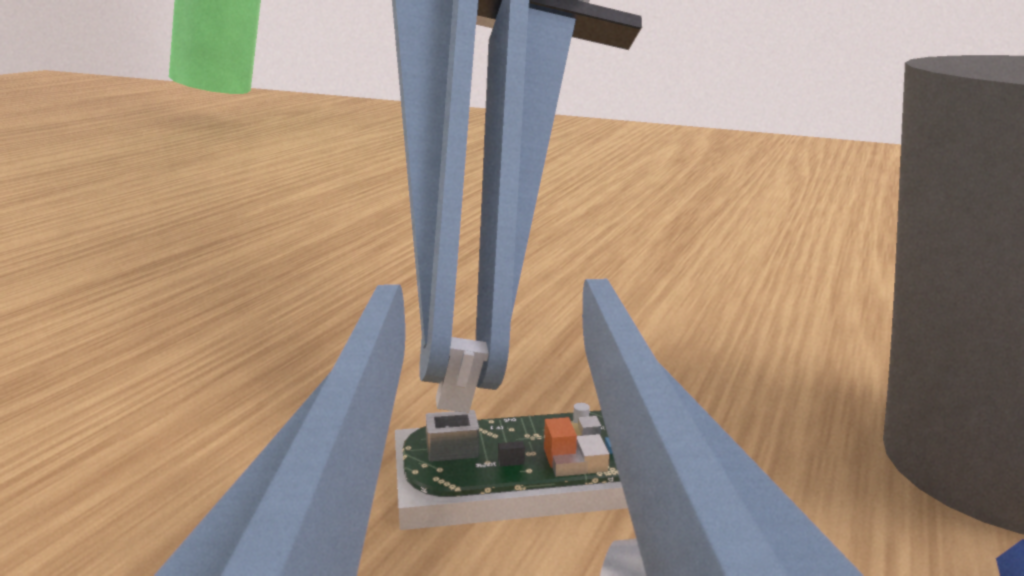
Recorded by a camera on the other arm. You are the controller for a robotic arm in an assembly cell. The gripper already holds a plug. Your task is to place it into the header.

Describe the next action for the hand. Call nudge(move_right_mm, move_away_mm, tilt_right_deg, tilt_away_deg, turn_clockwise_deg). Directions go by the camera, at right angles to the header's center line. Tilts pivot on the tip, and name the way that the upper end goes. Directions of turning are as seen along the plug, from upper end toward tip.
nudge(-0.1, 0.1, -13, 4, 0)
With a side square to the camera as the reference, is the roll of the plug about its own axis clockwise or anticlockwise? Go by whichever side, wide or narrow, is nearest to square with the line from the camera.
anticlockwise
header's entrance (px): (451, 421)
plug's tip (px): (452, 405)
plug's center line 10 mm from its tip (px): (461, 371)
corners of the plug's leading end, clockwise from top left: (435, 398), (466, 402), (468, 413), (436, 409)
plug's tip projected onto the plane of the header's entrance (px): (452, 421)
